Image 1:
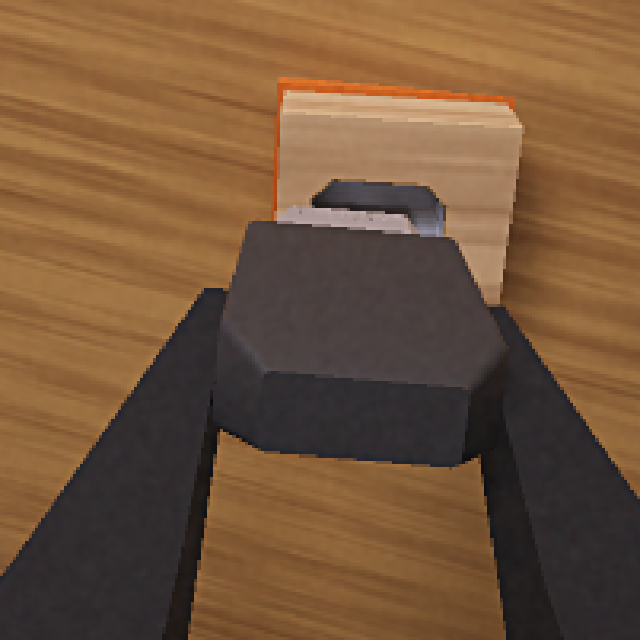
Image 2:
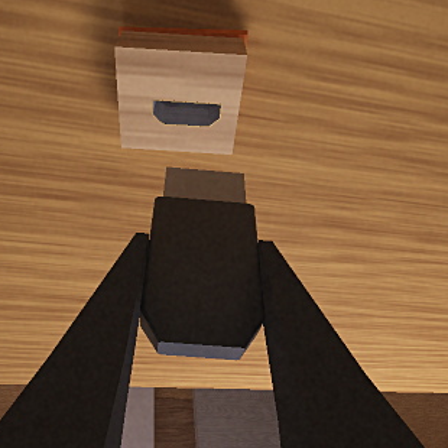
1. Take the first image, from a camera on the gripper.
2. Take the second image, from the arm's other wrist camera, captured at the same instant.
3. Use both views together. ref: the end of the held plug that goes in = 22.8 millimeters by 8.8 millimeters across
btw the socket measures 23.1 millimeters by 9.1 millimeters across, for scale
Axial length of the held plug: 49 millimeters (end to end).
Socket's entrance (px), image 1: [378, 208]
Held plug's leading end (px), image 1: [345, 239]
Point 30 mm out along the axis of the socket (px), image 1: [389, 294]
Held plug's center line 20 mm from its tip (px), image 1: [350, 293]
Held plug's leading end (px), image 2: [203, 179]
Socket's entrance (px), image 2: [186, 114]
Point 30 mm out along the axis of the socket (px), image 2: [182, 169]
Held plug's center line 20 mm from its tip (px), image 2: [202, 235]
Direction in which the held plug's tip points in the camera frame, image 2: [0.04, -0.71, 0.70]
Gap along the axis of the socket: 27 mm
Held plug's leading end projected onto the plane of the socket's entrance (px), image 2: [203, 130]
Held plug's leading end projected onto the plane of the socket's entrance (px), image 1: [343, 172]
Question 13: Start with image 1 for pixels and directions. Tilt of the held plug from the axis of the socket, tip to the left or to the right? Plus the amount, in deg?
Left, 1°
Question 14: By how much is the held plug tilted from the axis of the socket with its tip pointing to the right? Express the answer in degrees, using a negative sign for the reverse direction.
-1
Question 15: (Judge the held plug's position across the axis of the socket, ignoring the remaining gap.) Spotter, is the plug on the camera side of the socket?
Yes
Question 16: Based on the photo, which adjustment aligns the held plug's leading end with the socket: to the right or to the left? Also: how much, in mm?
Right, 5 mm
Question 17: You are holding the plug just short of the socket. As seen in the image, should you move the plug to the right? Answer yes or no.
Yes
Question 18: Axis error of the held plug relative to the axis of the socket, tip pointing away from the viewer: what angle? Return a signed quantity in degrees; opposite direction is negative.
7
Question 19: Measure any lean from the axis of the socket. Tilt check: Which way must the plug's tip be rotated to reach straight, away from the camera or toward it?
The tip must be rotated 7° toward the camera.
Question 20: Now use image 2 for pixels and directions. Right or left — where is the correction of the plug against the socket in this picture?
Left
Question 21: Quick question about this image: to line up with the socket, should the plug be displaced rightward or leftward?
It should be displaced leftward.
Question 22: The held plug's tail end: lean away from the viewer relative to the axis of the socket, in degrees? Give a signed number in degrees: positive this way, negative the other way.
7
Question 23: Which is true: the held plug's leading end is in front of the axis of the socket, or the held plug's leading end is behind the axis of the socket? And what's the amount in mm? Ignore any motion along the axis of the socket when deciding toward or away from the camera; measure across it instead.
Behind, 7 mm
